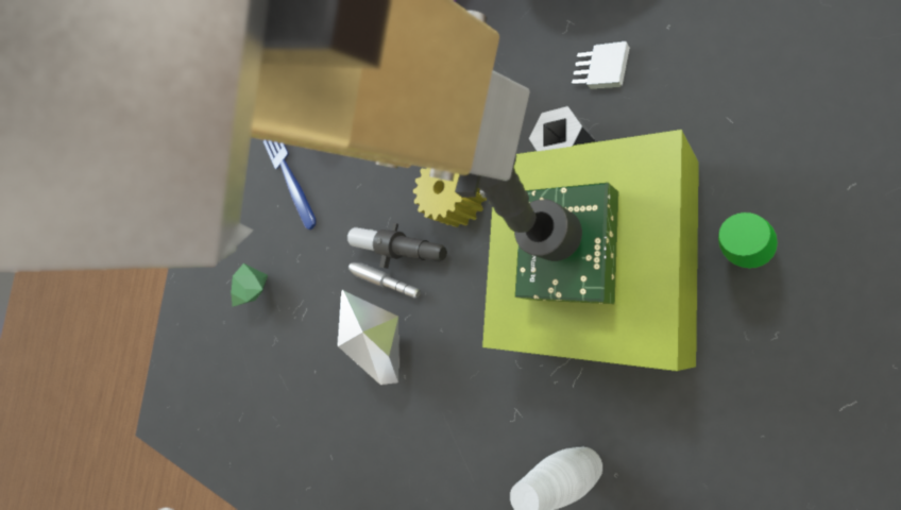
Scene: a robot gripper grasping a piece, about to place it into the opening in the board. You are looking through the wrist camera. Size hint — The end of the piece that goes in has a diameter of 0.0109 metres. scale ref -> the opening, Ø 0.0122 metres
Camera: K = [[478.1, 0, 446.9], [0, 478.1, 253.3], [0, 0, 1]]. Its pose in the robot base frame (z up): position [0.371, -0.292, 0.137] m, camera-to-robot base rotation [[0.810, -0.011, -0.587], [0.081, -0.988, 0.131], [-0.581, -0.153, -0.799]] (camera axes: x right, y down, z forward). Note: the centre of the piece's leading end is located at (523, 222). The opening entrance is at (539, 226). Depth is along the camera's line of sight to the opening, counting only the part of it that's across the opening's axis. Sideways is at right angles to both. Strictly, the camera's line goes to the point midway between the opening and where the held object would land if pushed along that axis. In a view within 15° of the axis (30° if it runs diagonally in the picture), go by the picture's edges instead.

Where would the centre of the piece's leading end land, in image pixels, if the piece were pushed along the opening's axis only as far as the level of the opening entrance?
(534, 227)
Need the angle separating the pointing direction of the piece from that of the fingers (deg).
29.0 degrees
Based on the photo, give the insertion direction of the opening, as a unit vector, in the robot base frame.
[0.00, 0.00, -1.00]
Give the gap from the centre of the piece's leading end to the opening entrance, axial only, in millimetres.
9.6 mm
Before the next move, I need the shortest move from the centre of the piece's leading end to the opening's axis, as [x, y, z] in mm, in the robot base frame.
[1.9, 0.3, 0.0]
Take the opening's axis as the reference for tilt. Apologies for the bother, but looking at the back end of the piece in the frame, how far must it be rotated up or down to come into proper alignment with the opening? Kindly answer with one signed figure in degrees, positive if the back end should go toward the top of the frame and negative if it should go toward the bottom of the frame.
-19.2°
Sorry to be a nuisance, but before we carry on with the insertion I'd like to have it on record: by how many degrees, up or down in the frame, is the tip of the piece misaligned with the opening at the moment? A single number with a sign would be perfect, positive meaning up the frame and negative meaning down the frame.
-19.2°
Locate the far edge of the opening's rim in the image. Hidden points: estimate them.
(526, 221)
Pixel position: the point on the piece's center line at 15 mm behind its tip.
(510, 201)
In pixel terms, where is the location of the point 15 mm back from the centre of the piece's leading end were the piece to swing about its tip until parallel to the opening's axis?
(503, 213)
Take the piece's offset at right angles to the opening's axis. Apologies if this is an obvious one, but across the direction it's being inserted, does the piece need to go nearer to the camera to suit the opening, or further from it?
nearer
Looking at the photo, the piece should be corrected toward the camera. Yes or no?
Yes
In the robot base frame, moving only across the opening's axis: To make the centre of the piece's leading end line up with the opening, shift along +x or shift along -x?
+x
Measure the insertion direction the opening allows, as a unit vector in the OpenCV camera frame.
[0.58, 0.15, 0.80]
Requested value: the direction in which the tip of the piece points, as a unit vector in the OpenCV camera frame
[0.42, 0.44, 0.79]
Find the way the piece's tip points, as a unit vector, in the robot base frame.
[-0.13, -0.30, -0.94]
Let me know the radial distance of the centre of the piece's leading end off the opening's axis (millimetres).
2.0 mm
